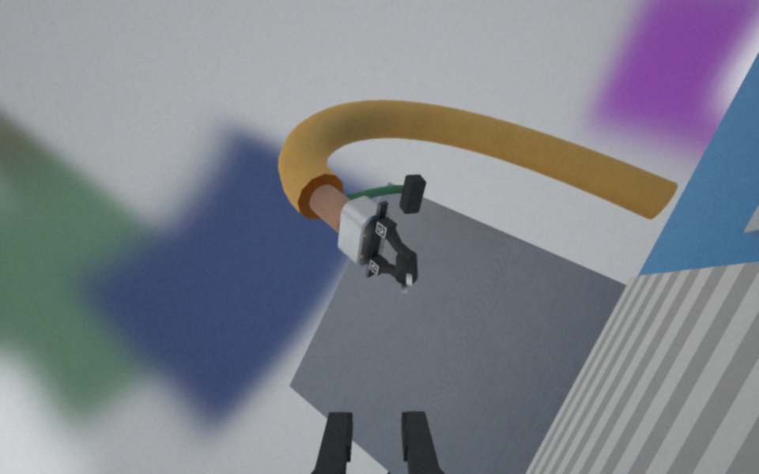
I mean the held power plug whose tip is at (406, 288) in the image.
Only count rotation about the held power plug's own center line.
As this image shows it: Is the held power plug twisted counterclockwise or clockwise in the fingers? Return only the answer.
Clockwise
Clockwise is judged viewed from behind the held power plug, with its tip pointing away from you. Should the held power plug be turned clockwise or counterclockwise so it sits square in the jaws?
Clockwise
